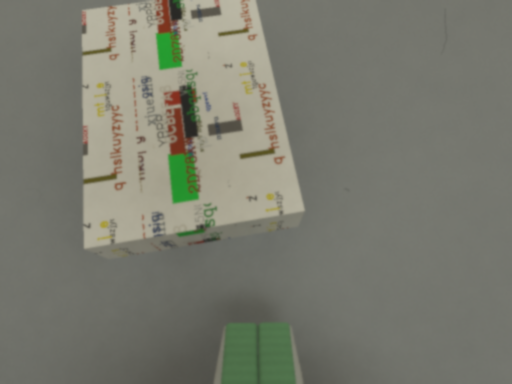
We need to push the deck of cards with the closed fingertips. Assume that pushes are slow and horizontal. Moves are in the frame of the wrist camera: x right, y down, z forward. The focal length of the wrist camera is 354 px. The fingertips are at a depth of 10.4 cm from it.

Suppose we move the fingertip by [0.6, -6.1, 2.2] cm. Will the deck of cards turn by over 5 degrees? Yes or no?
Yes
